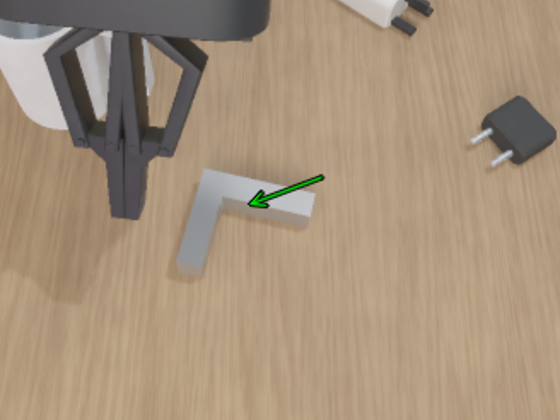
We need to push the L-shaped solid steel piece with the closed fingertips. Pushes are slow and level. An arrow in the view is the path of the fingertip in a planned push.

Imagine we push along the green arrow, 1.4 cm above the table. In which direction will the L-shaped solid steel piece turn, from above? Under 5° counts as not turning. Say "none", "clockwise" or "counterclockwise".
clockwise
